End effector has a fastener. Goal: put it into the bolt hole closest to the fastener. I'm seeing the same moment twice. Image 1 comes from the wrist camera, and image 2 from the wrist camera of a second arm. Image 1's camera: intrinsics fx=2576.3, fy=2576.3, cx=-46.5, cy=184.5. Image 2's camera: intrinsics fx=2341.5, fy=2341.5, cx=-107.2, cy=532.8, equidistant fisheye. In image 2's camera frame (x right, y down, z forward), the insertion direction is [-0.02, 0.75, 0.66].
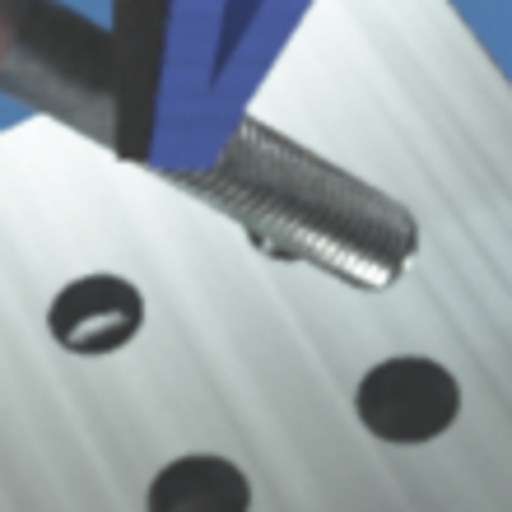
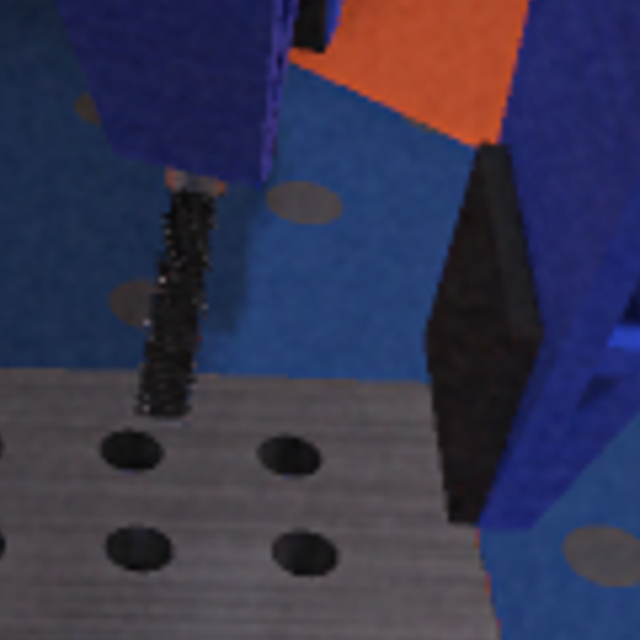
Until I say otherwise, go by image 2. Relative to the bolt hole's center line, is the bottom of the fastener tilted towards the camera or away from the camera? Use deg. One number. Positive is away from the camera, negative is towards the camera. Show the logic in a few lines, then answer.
If it were straight, the fastener would be seen about 52° from end-on
It's seen about 84° from end-on
Its tail end leans 84 - 52 = 32° away from the camera, so its bottom points towards the camera
So: -32

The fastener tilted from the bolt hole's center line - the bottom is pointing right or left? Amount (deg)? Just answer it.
2 degrees left

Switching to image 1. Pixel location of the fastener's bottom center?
(381, 248)

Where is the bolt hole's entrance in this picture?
(407, 399)

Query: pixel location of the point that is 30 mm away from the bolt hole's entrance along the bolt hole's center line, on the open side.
(364, 121)

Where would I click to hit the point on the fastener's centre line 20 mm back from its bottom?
(171, 127)

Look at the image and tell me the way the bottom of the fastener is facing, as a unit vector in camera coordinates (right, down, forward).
[0.69, 0.35, 0.63]

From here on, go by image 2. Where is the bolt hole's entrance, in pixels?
(139, 548)

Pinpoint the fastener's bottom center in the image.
(161, 418)

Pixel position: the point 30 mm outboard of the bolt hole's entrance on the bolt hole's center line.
(167, 303)

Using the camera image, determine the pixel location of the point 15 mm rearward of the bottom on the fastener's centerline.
(184, 262)

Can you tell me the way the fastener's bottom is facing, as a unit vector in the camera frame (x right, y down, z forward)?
[-0.13, 0.98, 0.17]

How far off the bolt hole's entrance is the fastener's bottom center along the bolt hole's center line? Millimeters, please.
16.6 mm

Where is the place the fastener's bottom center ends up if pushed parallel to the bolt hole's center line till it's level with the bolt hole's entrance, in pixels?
(145, 549)

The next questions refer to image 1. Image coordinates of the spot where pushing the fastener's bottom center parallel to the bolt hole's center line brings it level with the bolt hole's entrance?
(403, 391)

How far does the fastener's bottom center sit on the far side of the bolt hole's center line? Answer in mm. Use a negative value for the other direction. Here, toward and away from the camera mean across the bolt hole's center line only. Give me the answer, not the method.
0.6

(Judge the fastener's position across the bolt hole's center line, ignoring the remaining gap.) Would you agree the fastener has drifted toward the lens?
No

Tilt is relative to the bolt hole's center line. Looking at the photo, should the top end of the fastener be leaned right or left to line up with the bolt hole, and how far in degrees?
Right, 31°

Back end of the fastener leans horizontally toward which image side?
Left

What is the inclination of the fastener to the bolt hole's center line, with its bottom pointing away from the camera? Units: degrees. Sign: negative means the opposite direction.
6

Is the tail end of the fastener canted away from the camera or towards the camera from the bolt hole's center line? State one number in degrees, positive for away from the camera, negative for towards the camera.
-6
